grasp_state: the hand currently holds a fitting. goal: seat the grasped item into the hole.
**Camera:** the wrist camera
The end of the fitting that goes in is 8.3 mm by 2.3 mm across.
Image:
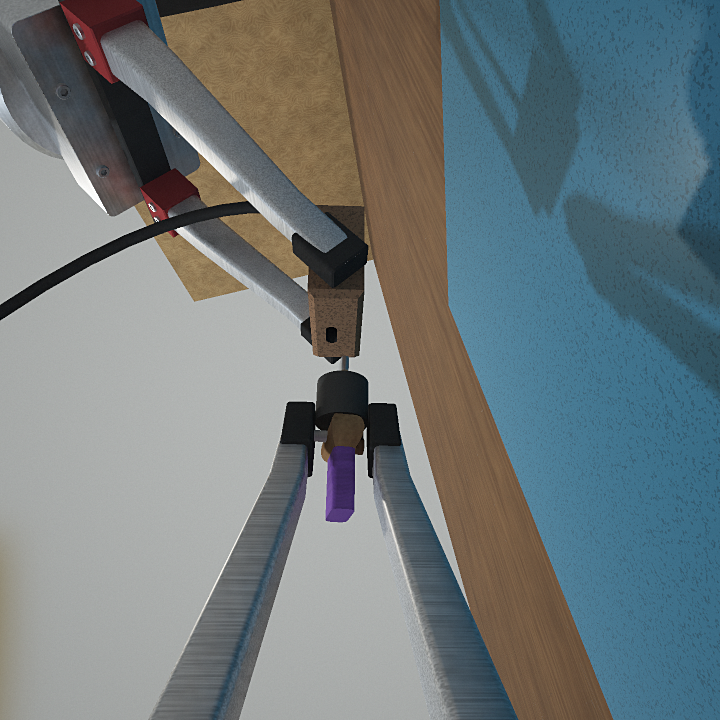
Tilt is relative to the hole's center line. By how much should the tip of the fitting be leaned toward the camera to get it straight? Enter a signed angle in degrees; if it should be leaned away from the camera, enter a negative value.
3°
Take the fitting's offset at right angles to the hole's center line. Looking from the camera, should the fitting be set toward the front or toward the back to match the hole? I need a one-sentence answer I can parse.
It should be set toward the front.
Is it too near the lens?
No
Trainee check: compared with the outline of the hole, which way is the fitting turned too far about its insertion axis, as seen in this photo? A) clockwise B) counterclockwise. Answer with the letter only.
A
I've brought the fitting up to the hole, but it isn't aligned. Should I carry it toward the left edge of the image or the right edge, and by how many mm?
The left edge, 3.8 mm
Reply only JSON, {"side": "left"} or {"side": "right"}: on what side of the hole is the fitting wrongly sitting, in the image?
{"side": "right"}
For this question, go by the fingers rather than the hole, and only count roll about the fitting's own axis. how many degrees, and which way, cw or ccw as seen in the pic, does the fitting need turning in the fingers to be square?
10° ccw
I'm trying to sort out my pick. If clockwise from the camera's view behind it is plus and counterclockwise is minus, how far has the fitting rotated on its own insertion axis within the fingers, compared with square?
10°
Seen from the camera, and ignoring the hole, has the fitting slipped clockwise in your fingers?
Yes
